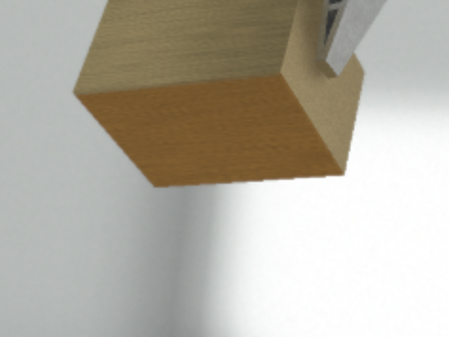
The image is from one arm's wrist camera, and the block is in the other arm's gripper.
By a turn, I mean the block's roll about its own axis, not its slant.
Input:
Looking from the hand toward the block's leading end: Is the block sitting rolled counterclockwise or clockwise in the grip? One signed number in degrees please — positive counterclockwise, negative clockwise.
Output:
8
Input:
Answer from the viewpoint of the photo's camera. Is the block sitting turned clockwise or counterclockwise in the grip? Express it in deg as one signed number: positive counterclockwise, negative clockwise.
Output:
-8
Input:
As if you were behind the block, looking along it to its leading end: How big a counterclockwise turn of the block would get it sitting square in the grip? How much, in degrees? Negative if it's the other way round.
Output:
-8
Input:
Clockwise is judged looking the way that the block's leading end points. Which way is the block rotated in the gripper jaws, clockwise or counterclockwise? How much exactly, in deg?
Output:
Counterclockwise, 8°
